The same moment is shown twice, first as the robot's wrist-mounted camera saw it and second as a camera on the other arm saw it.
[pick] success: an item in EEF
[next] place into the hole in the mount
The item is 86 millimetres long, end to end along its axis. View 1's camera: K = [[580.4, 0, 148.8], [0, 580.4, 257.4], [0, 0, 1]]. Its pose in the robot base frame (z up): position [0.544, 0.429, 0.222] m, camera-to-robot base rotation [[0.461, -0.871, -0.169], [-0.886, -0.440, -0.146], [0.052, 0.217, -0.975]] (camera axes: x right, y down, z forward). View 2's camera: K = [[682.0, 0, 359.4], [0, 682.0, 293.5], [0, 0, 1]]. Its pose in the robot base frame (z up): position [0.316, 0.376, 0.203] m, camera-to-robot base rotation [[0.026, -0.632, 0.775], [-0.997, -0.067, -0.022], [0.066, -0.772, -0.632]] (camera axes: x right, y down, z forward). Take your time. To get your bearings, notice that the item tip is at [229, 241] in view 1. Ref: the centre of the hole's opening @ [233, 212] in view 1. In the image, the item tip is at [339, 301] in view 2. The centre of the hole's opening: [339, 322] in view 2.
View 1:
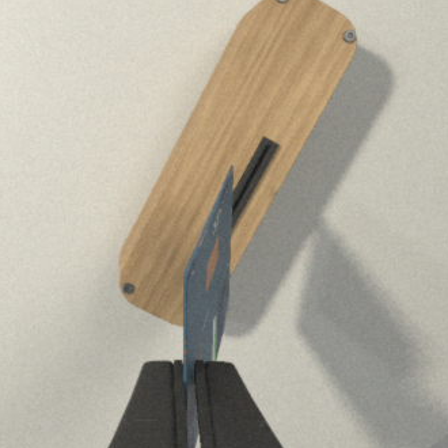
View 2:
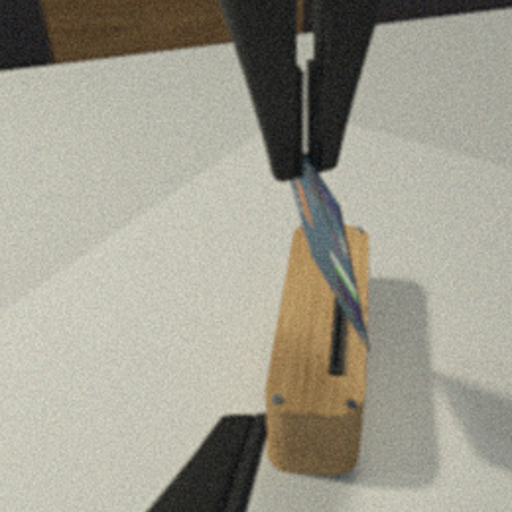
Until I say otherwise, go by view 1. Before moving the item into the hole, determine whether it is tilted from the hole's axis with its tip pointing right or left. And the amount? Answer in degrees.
right, 17 degrees

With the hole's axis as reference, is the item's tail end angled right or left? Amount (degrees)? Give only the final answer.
left, 17 degrees

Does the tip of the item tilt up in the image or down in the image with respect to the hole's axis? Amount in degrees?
up, 11 degrees

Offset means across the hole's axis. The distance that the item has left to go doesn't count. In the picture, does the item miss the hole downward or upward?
It misses downward in the picture.

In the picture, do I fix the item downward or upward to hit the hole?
Fix it upward in the picture.

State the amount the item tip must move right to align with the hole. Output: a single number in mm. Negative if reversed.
4.5

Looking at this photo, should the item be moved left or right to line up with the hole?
It should be moved right.

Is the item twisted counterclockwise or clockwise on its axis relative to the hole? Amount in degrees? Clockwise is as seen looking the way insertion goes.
counterclockwise, 28 degrees

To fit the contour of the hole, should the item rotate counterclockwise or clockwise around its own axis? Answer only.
clockwise

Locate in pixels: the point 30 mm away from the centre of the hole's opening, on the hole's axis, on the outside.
[250, 224]

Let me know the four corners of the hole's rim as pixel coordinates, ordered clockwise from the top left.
[266, 147], [269, 149], [201, 273], [198, 271]

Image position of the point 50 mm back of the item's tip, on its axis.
[209, 309]

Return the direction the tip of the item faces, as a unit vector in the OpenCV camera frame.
[0.24, -0.39, 0.89]

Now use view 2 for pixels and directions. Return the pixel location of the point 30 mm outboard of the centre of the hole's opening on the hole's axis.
[343, 266]

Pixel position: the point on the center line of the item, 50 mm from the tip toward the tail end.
[319, 223]

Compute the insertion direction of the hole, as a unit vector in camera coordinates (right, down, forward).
[-0.07, 0.77, 0.63]

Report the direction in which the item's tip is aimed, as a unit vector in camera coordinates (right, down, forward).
[0.11, 0.55, 0.83]

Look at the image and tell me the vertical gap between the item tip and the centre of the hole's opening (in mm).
18.8 mm

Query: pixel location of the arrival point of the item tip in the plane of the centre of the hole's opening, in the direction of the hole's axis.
[337, 335]

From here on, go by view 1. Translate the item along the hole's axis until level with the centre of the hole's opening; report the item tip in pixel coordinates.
[220, 232]
